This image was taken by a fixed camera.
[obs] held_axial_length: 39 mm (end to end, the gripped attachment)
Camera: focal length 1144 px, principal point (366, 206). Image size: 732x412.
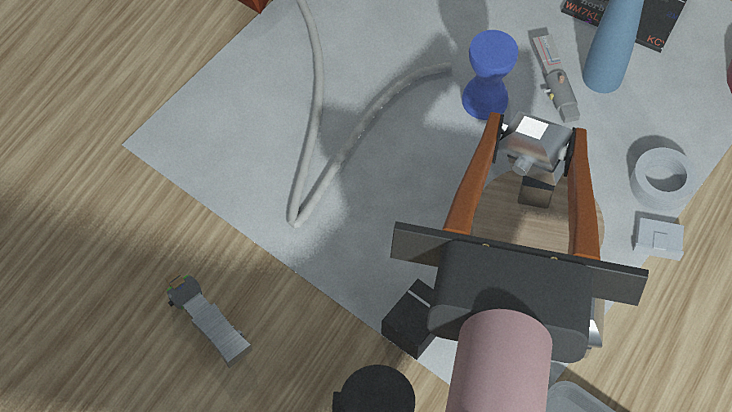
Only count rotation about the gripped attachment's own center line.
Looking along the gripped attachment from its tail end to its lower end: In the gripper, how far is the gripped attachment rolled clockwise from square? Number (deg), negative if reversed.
19

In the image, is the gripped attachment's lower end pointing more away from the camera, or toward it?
Away
